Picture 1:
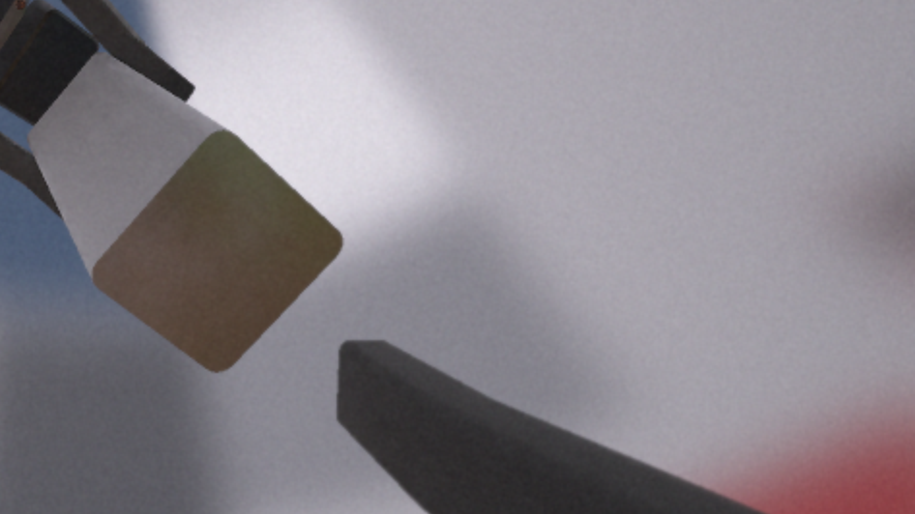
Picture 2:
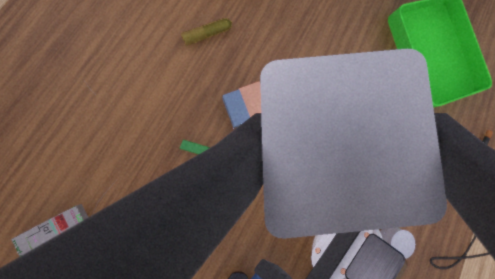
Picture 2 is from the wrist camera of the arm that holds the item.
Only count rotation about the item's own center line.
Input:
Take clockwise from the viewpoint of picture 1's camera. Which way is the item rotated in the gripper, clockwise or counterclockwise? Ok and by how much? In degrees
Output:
Clockwise, 5°
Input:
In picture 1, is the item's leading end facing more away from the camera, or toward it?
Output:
Toward
